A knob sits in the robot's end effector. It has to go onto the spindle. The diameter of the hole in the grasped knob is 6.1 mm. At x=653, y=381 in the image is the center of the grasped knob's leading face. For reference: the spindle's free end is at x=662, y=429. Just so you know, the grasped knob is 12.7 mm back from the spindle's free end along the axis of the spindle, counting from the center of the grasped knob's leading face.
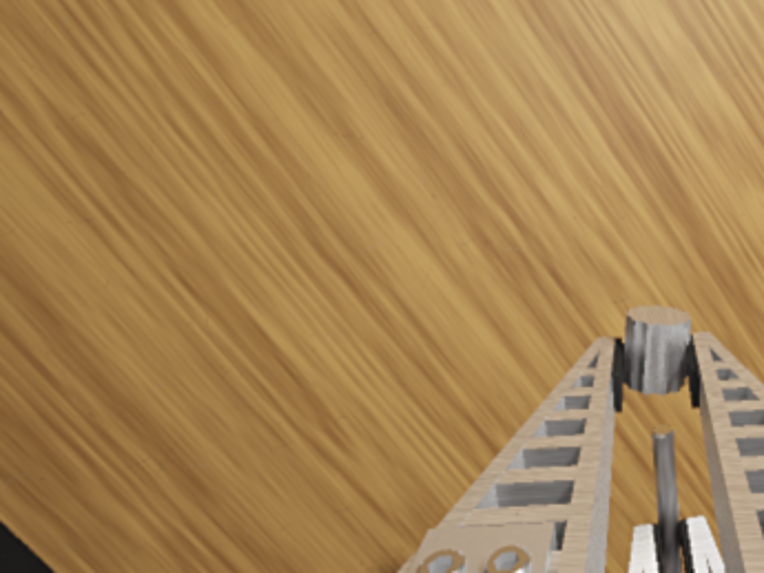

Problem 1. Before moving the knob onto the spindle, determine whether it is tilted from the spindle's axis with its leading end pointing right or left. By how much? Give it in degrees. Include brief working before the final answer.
Leading end at x=653, y=381
10 mm back along its center line: x=656, y=344
If it were straight, that would be at x=650, y=345
The difference has a component of 5.5 px right
At about 3.98 px/mm, that's 5.5 / 3.98 = 1.4 mm
Its tail end leans asin(1.4 / 10) = 8° that way, so its leading end points left
Answer: 8 degrees left

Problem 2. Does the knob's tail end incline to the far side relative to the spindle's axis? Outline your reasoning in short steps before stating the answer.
Leading end at x=653, y=381
10 mm back along its center line: x=656, y=344
If it were straight, that would be at x=650, y=345
The difference has a component of 1.7 px to the far side
At about 1.74 px/mm, that's 1.7 / 1.74 = 1.0 mm
Its tail end leans asin(1.0 / 10) = 6° that way, so its leading end points to the near side
Answer: yes

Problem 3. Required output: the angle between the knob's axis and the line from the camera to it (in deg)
67

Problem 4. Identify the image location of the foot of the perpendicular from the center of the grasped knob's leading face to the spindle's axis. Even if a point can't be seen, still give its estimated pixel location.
x=659, y=386

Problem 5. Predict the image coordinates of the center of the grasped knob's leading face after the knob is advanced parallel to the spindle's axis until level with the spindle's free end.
x=656, y=424
